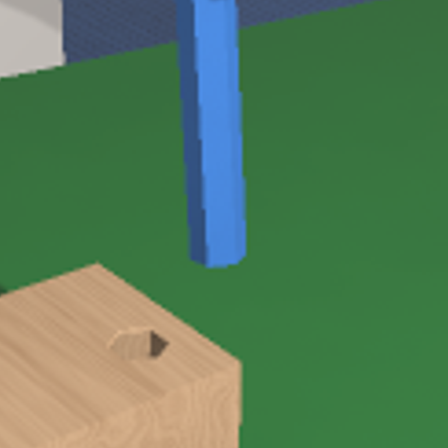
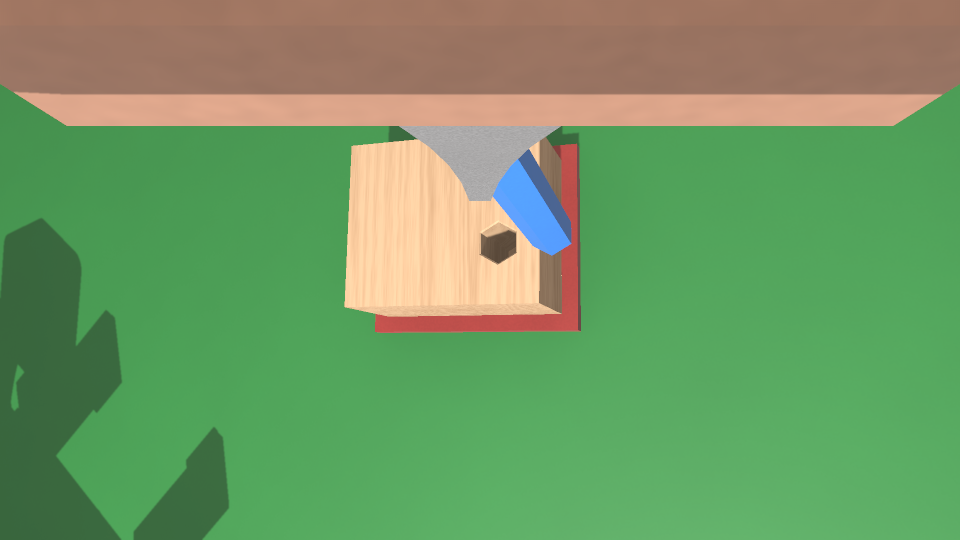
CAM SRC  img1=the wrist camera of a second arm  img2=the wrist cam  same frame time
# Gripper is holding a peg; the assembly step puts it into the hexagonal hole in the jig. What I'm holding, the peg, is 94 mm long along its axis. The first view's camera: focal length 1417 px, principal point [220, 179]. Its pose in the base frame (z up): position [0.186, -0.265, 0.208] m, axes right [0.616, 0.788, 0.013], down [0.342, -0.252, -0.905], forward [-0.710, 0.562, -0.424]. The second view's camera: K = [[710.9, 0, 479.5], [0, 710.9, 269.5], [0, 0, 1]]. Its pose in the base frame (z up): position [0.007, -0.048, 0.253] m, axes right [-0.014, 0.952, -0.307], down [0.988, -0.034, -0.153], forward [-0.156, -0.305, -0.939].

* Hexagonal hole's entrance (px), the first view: [138, 343]
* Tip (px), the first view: [218, 256]
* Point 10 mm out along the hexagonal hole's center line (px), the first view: [138, 304]
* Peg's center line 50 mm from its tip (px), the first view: [207, 40]
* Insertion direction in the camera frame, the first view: [-0.01, 0.91, 0.42]
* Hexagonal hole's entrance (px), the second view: [498, 242]
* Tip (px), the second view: [551, 234]
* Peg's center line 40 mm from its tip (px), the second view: [517, 183]
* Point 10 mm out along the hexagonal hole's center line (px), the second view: [488, 236]
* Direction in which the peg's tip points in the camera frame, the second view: [0.30, 0.25, 0.92]
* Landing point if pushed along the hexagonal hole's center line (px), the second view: [563, 244]
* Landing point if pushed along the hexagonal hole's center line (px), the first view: [217, 317]
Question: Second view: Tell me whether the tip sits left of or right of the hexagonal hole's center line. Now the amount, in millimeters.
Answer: Right, 21 mm
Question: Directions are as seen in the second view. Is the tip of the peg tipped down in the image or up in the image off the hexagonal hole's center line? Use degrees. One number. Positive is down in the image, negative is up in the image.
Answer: 6
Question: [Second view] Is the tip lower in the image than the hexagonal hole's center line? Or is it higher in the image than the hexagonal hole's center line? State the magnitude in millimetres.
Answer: Lower, 2 mm
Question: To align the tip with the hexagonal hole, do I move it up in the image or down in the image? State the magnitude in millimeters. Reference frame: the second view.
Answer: Up, 2 mm
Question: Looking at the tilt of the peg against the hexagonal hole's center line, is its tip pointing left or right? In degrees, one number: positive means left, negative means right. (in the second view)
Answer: 0
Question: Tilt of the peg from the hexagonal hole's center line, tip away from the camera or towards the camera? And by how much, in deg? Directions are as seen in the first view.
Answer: Towards, 5°
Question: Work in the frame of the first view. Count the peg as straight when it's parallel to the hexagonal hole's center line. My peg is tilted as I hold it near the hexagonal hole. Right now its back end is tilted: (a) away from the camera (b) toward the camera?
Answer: a
